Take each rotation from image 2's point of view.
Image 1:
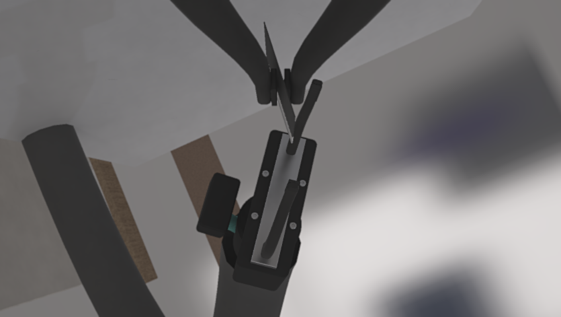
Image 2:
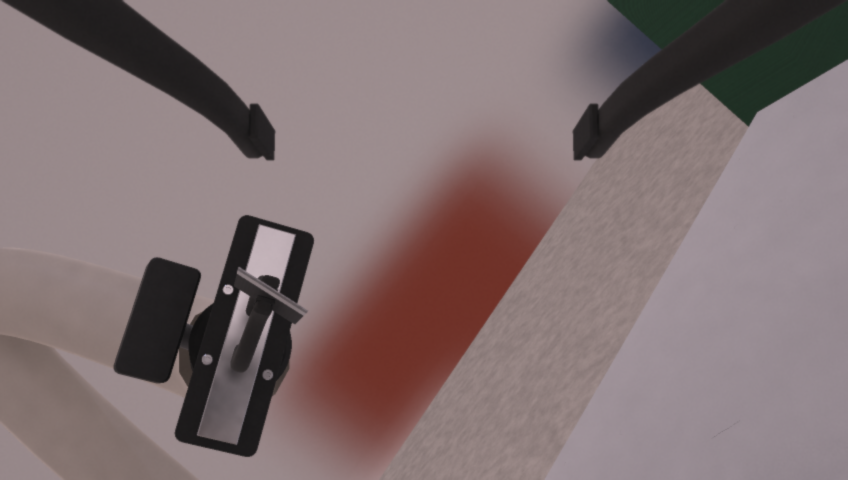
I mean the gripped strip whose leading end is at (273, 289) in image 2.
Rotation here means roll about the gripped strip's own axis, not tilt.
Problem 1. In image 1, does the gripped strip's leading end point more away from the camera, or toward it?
away
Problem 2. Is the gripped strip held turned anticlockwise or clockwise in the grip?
clockwise
